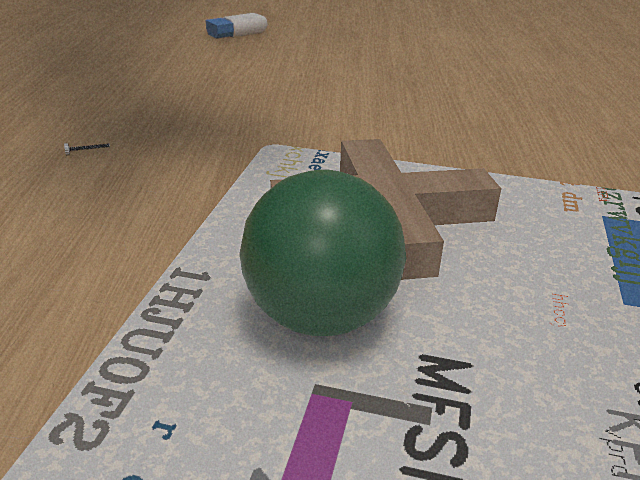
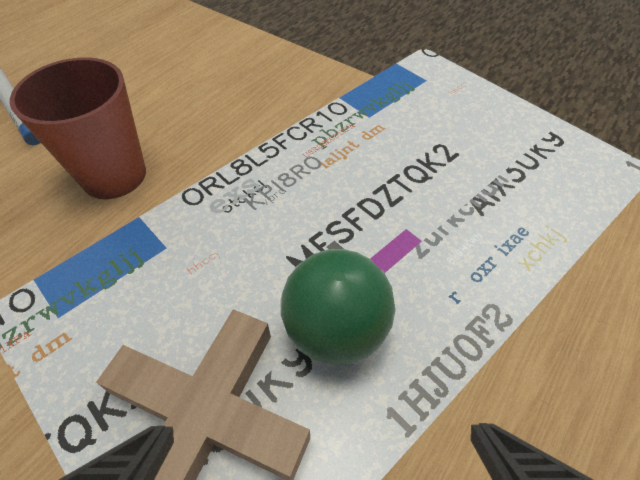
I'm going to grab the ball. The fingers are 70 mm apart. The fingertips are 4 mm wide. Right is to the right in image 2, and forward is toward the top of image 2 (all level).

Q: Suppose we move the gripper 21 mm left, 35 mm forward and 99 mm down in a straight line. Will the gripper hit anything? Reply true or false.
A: false
